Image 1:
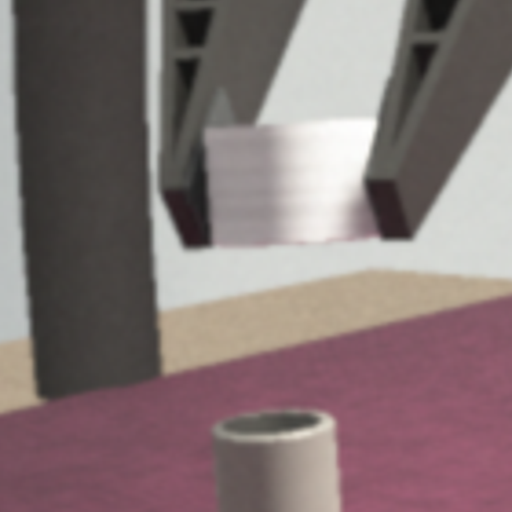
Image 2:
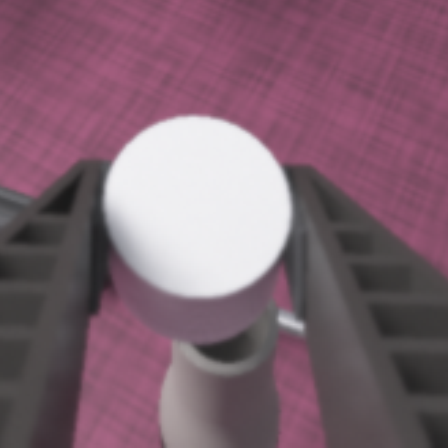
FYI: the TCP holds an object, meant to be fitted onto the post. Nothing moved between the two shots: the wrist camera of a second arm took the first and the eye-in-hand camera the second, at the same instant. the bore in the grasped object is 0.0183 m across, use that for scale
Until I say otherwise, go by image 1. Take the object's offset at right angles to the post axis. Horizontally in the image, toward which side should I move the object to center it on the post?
The left.

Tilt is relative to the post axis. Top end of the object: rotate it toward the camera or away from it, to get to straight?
Toward

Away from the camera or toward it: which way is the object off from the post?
away

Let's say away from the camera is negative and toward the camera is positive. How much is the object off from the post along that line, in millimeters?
-1 mm

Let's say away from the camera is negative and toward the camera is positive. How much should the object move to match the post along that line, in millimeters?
+1 mm
